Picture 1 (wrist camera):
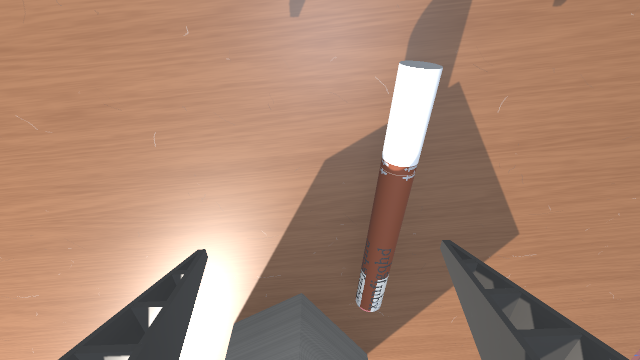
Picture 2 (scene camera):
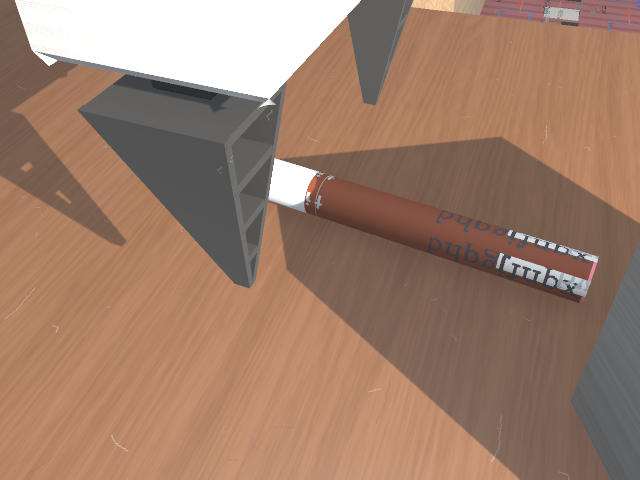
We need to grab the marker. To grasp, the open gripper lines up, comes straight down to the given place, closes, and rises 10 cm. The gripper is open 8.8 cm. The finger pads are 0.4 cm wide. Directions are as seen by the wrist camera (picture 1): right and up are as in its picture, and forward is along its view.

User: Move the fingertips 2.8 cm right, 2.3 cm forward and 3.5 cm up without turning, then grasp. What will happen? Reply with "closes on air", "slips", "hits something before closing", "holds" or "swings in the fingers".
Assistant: holds

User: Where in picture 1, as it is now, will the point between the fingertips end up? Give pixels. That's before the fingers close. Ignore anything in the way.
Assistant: [384, 158]
